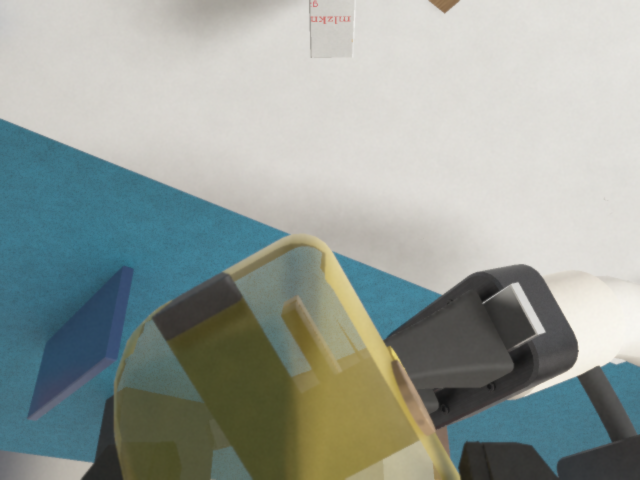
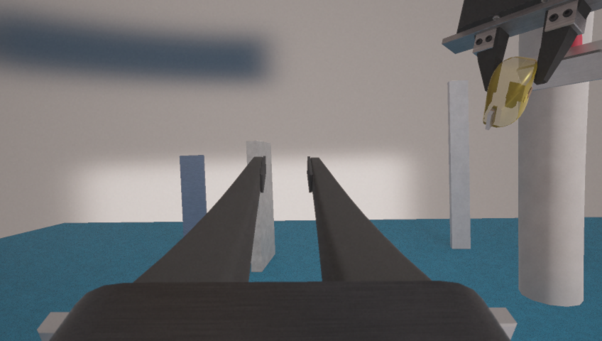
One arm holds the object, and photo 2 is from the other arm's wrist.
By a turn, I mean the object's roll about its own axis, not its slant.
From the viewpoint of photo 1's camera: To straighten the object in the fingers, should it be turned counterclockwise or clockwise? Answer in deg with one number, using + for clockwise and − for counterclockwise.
29.4
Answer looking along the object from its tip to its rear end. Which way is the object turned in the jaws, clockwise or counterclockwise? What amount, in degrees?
29.4° clockwise
